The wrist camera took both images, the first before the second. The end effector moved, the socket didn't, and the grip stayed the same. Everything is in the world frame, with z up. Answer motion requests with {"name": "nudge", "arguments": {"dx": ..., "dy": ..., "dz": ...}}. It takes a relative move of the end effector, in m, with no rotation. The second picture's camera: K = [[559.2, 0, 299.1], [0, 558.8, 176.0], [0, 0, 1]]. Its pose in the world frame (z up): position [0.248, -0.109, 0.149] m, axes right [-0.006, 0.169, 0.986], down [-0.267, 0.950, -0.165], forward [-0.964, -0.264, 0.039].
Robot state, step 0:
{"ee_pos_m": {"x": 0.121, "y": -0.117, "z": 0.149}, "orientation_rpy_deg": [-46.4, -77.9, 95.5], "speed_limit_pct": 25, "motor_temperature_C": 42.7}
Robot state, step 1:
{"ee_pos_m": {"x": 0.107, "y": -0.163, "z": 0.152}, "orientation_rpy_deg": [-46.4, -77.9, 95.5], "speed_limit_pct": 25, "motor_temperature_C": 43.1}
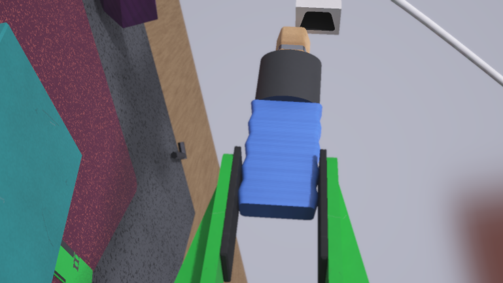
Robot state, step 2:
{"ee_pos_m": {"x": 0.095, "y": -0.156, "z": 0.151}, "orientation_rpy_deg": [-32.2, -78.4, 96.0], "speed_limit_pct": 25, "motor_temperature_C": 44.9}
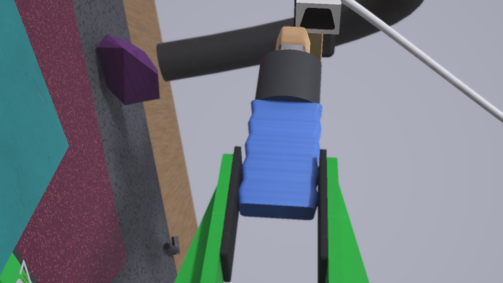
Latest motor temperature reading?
44.9 C
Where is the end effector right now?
{"x": 0.095, "y": -0.156, "z": 0.151}
